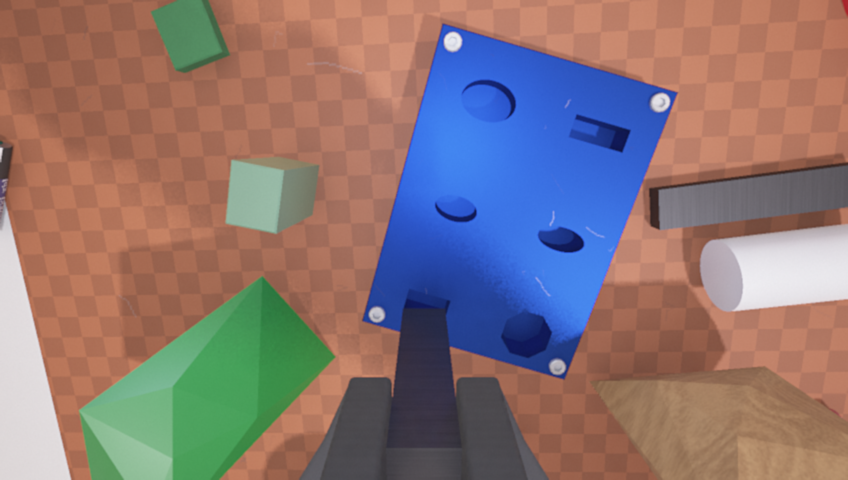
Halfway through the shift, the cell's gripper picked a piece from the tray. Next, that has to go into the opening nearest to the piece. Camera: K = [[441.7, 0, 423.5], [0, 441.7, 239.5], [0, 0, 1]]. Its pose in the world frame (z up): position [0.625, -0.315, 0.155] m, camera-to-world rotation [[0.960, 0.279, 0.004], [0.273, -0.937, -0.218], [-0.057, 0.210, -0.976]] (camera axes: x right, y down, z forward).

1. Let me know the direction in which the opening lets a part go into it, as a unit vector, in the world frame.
[0.00, 0.00, -1.00]
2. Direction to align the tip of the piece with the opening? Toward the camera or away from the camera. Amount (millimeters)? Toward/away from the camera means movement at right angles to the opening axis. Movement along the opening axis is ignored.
toward, 1.8 mm
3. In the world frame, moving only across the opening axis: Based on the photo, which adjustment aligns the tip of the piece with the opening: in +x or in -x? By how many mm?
0.0 mm
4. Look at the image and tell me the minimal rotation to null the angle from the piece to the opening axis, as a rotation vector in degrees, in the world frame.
[-1, -4, 0]
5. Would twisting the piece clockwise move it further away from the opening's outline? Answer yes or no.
No
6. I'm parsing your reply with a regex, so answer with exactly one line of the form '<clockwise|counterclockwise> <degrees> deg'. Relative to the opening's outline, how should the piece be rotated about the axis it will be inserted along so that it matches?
clockwise 16 deg
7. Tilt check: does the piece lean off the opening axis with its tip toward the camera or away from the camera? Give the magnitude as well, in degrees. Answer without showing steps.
toward, 1°
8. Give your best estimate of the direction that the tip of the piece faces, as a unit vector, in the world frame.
[-0.06, 0.02, -1.00]
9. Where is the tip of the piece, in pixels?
(423, 318)
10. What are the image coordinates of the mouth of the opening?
(426, 305)
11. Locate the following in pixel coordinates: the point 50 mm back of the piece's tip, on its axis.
(423, 392)
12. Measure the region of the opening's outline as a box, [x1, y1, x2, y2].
[402, 288, 450, 322]
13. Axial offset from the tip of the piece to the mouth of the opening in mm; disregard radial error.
9.7 mm
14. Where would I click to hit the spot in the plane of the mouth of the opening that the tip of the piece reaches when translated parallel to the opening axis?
(425, 309)
